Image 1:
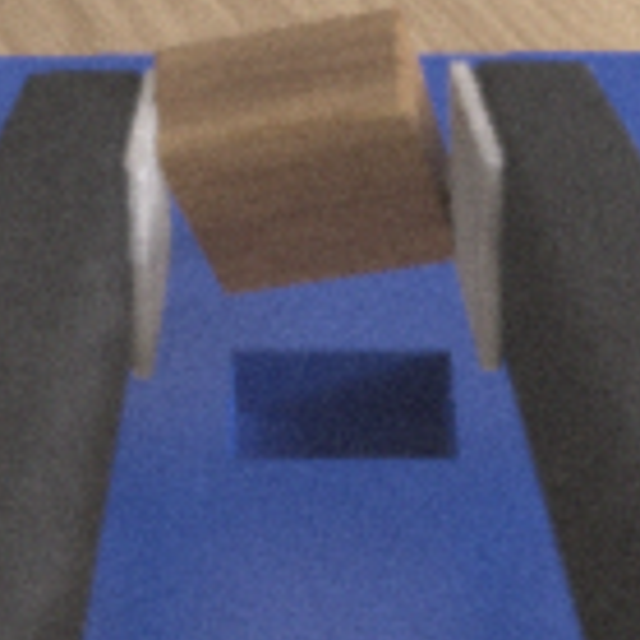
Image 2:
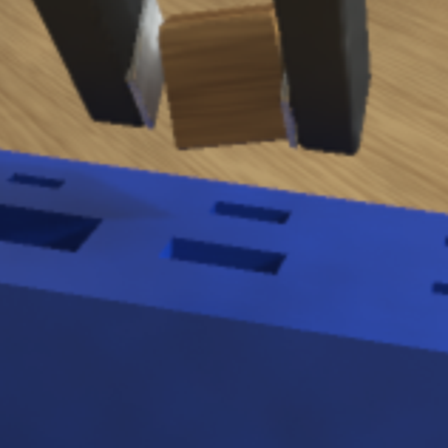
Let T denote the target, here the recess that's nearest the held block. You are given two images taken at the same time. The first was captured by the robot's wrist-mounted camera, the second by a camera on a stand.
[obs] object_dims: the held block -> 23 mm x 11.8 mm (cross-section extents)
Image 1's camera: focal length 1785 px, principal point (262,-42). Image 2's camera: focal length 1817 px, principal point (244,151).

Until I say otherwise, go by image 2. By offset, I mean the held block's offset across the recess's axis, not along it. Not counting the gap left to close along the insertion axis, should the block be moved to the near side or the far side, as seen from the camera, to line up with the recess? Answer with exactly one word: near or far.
near

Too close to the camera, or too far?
Too far.

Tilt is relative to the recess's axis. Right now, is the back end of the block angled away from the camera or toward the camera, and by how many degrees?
Away from the camera, 2 degrees

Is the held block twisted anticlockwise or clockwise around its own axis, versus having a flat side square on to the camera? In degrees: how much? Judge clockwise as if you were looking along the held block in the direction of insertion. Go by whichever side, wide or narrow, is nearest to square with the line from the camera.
12° clockwise

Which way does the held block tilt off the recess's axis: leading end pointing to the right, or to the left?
right

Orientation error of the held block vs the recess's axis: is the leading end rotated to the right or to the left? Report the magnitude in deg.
13° right

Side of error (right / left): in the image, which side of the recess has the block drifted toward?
Right

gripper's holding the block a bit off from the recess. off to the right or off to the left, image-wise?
to the right
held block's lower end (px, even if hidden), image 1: (340,229)
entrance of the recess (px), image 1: (341,403)
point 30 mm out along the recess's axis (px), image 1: (344,244)
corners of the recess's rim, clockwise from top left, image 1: (230,349), (451,349), (458,458), (227,458)
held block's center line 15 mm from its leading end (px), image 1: (303,142)
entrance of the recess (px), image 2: (223,255)
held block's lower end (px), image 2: (238,138)
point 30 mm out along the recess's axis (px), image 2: (236,110)
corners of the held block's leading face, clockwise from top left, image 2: (190,136), (295,125), (288,139), (180,150)
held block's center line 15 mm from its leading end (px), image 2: (227,64)
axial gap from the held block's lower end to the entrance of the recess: 23 mm
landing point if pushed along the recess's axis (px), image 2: (228,244)
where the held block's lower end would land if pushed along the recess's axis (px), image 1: (338,347)
